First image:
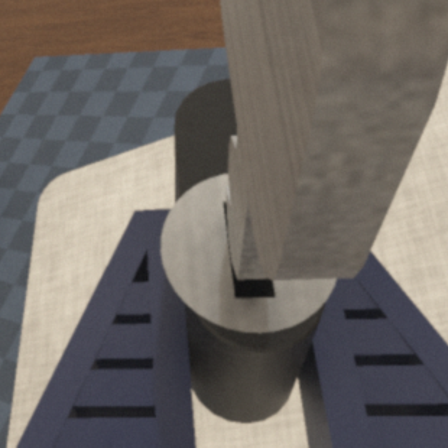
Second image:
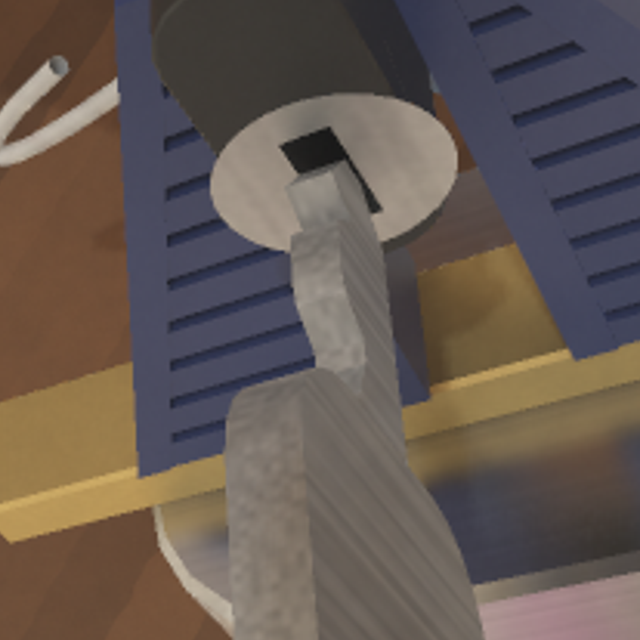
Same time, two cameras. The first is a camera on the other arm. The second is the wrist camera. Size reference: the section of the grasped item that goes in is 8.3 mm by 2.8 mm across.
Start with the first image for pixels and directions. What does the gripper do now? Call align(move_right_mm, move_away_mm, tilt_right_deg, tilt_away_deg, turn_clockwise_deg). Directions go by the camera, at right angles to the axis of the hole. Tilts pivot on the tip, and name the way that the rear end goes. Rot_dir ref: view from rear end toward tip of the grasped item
align(0.1, -0.1, 0, 0, 0)
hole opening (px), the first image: x=248, y=247
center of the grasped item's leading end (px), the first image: x=246, y=245
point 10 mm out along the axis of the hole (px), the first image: x=257, y=188
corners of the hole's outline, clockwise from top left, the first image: x=222, y=202, x=260, y=200, x=275, y=297, x=234, y=298
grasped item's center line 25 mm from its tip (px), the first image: x=274, y=56
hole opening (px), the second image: x=332, y=178
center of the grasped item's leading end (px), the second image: x=329, y=179
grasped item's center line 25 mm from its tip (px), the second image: x=367, y=548
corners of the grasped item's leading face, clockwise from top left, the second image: x=299, y=175, x=344, y=159, x=360, y=183, x=315, y=199
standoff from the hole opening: 0 mm
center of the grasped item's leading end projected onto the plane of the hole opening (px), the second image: x=329, y=177
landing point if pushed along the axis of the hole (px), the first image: x=246, y=246
